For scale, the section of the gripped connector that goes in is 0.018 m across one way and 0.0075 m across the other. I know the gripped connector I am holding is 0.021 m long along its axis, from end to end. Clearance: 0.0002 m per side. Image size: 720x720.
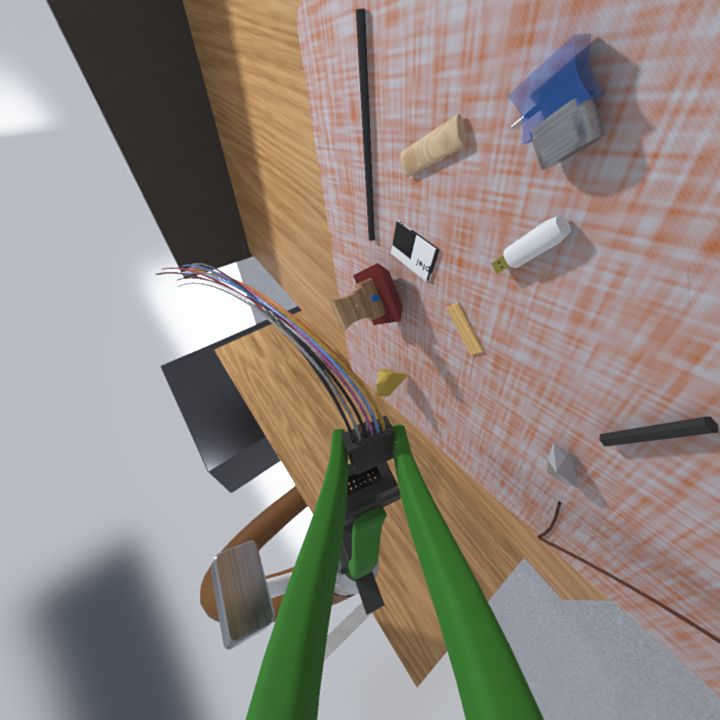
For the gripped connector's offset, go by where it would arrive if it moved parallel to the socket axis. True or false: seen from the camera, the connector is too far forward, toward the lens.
False
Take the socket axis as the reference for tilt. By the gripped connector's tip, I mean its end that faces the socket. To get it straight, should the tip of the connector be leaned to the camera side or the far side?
Lean it 7° to the far side.
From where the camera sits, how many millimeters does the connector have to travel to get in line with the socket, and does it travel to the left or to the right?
5.5 mm, to the left
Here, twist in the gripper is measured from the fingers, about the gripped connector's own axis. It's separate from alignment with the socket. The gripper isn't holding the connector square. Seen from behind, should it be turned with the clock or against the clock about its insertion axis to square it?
It should be turned with the clock.
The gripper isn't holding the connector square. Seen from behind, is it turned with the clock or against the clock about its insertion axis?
It's turned against the clock.
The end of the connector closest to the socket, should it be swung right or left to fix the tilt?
It should be swung left.
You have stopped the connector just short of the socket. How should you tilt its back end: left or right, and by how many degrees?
Right, 2°
